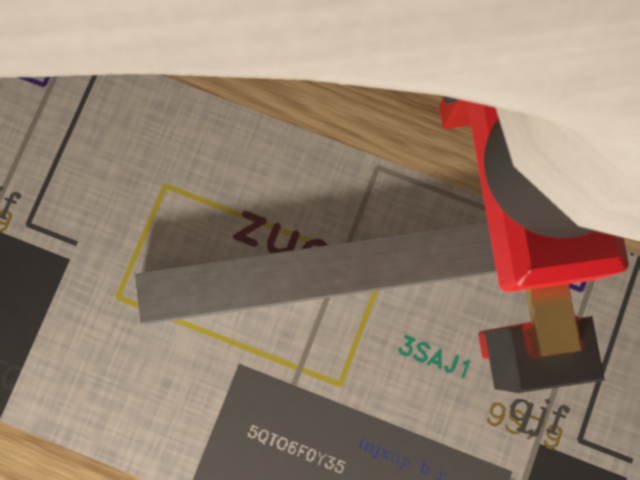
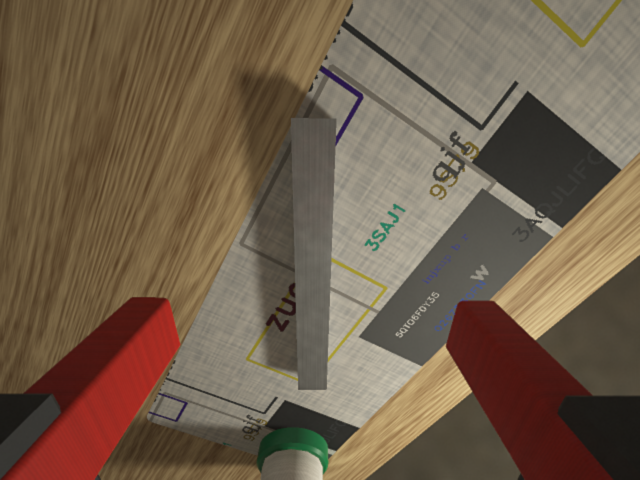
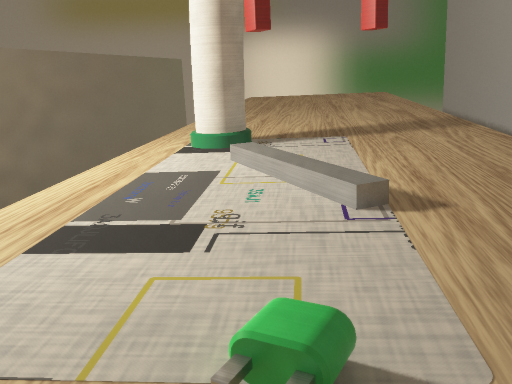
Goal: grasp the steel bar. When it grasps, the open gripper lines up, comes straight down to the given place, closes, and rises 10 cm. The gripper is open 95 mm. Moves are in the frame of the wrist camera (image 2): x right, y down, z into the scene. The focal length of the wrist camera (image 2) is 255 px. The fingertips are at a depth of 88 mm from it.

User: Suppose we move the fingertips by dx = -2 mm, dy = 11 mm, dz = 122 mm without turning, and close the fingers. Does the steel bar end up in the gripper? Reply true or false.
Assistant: false

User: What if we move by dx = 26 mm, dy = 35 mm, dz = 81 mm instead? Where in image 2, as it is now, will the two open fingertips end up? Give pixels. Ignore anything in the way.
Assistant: (284, 335) and (427, 336)

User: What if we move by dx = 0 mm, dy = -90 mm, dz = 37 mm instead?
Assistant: (218, 113) and (412, 117)

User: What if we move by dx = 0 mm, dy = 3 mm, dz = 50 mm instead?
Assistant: (228, 297) and (403, 299)

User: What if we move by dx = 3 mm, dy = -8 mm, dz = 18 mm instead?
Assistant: (208, 290) and (436, 292)

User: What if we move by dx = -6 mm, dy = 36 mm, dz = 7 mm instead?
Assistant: (170, 412) and (425, 413)

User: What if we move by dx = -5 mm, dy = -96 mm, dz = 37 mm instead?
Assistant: (208, 101) and (402, 106)

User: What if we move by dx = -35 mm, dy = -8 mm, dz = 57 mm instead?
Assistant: (171, 275) and (338, 277)
